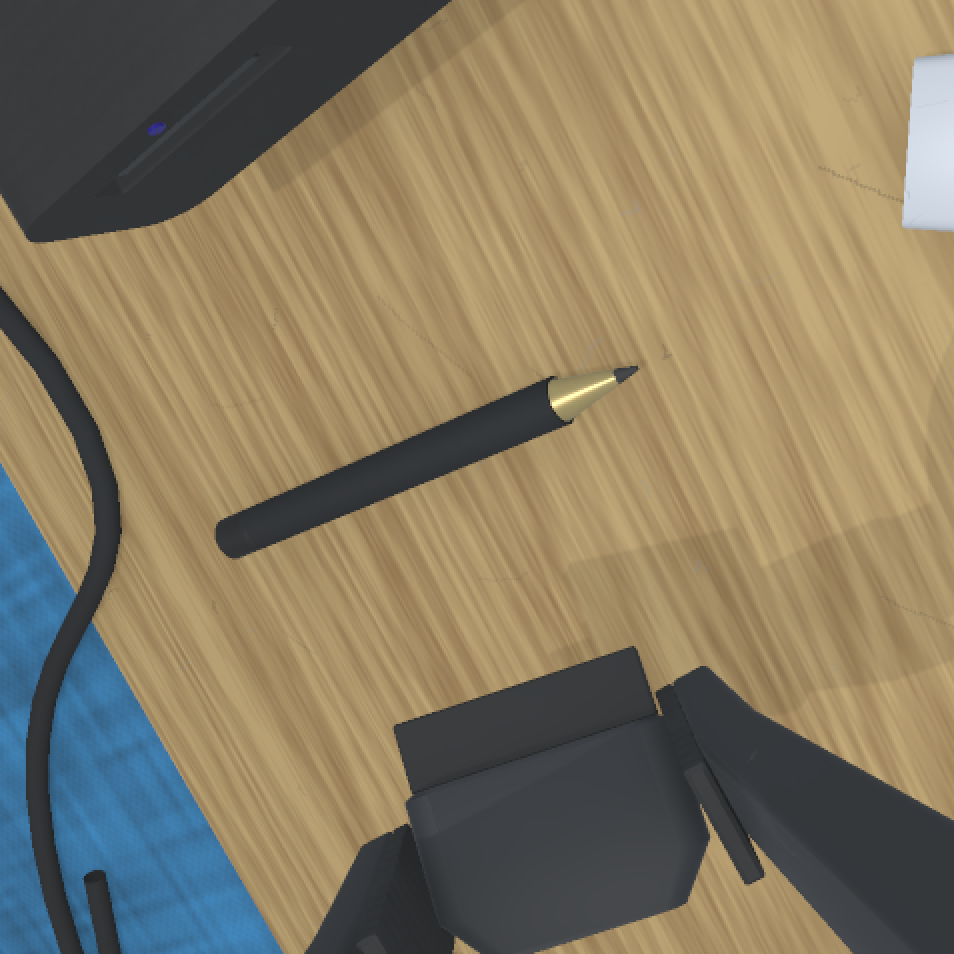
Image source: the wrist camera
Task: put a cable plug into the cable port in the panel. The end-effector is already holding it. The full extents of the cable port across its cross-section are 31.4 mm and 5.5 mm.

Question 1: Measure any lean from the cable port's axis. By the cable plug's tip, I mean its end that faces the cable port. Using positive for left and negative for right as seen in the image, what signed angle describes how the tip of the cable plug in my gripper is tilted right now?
-12°
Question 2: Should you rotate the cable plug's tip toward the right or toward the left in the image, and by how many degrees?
Toward the left, 12°
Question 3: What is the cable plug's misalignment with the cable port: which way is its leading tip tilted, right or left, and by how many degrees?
Right, 12 degrees
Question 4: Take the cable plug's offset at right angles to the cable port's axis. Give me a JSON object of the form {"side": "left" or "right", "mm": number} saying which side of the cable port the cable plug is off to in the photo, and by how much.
{"side": "right", "mm": 0.9}
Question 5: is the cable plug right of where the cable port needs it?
yes
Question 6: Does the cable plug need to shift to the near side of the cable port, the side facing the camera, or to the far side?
near
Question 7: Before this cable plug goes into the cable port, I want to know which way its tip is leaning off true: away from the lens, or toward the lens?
Away from the lens
